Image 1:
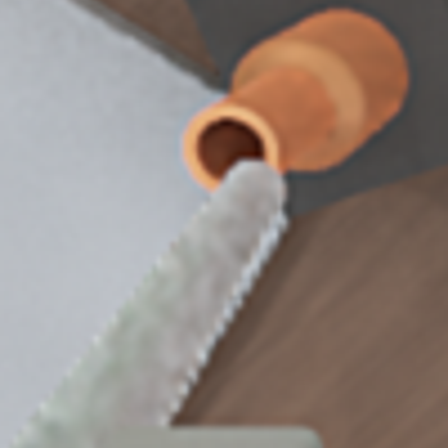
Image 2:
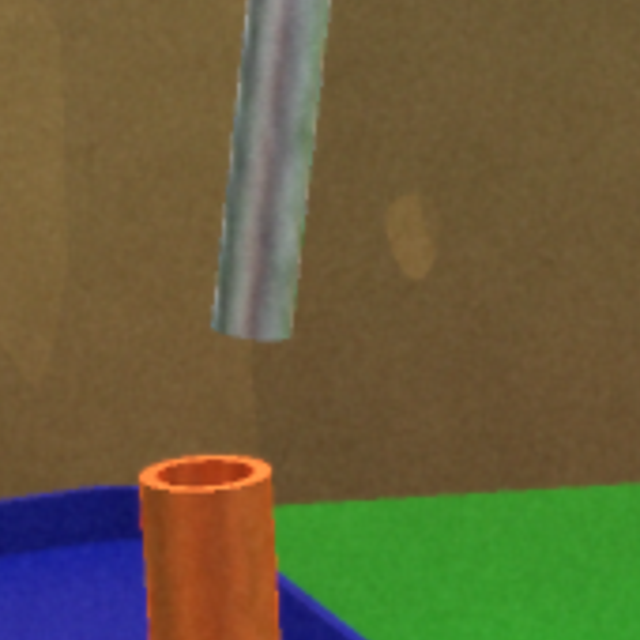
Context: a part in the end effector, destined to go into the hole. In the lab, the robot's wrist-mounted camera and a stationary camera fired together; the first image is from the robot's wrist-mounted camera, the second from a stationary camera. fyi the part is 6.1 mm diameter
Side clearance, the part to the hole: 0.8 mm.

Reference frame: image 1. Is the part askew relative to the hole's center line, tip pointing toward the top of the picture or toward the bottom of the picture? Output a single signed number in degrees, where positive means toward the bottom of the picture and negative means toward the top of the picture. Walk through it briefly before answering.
Tip at x=255, y=189
50 mm back along its center line: x=212, y=254
If it were straight, that would be at x=124, y=293
The difference has a component of 35.5 px toward the top of the picture
At about 11.52 px/mm, that's 35.5 / 11.52 = 3.1 mm
Its rear end leans asin(3.1 / 50) = 4° that way, so its tip points toward the bottom of the picture
=> 4

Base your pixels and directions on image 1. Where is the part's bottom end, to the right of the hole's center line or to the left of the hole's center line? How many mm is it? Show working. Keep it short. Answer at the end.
Tip at x=255, y=189, hole at x=231, y=151
Gap along the axis ≈ 11.8 mm
Pushed straight in, it lands at x=279, y=170
Its miss has a component of 45.4 px to the right
Scale that way ≈ 9.21 px/mm
Offset = 45.4 / 9.21 = 4.9 mm
=> Right, 4.9 mm

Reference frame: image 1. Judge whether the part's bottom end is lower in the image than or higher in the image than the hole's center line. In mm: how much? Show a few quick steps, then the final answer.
Tip at x=255, y=189, hole at x=231, y=151
Gap along the axis ≈ 11.8 mm
Pushed straight in, it lands at x=279, y=170
Its miss has a component of 19.9 px toward the bottom of the picture
Scale that way ≈ 9.01 px/mm
Offset = 19.9 / 9.01 = 2.2 mm
=> Lower, 2.2 mm

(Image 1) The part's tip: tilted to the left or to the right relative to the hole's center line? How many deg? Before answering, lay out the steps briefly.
Tip at x=255, y=189
50 mm back along its center line: x=212, y=254
If it were straight, that would be at x=124, y=293
The difference has a component of 91.3 px to the right
At about 12.03 px/mm, that's 91.3 / 12.03 = 7.6 mm
Its rear end leans asin(7.6 / 50) = 9° that way, so its tip points to the left
=> Left, 9°
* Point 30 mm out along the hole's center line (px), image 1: x=159, y=201
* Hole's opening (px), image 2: x=205, y=473
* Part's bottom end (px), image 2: x=251, y=331
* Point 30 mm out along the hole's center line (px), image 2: x=182, y=86
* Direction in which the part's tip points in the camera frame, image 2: [-0.10, 0.96, 0.26]
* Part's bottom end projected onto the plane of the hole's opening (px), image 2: x=259, y=482
